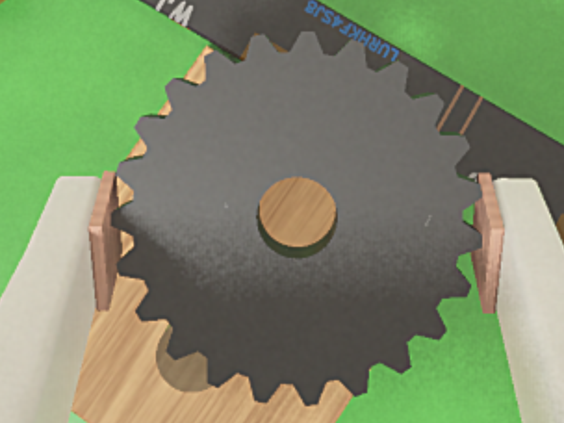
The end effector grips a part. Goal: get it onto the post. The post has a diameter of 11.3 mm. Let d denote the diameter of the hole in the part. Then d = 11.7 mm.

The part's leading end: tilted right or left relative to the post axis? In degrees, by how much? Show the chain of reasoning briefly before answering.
Leading end at [297, 208]
10 mm back along its center line: [296, 217]
If it were straight, that would be at [300, 210]
The difference has a component of 3.3 px left
At about 6.92 px/mm, that's 3.3 / 6.92 = 0.5 mm
Its back end leans asin(0.5 / 10) = 3° that way, so its leading end points right
=> 3 deg right
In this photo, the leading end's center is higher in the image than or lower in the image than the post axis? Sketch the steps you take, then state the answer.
Leading end at [297, 208], post at [192, 355]
Gap along the axis ≈ 6.3 mm
Pushed straight on, it lands at [295, 207]
Its miss has a component of 147.6 px toward the top of the picture
Scale that way ≈ 6.49 px/mm
Offset = 147.6 / 6.49 = 22.7 mm
=> Higher
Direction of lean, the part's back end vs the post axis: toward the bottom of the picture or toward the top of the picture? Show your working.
Leading end at [297, 208]
10 mm back along its center line: [296, 217]
If it were straight, that would be at [300, 210]
The difference has a component of 7.0 px toward the bottom of the picture
At about 7.01 px/mm, that's 7.0 / 7.01 = 1.0 mm
Its back end leans asin(1.0 / 10) = 6° that way, so its leading end points toward the top of the picture
=> Down
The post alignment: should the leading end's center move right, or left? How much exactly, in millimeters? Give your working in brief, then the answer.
Leading end at [297, 208], post at [192, 355]
Gap along the axis ≈ 6.3 mm
Pushed straight on, it lands at [295, 207]
Its miss has a component of 102.9 px right
Scale that way ≈ 6.37 px/mm
Offset = 102.9 / 6.37 = 16.2 mm
=> 16.2 mm left
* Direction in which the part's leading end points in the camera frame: [0.01, 0.03, 1.00]
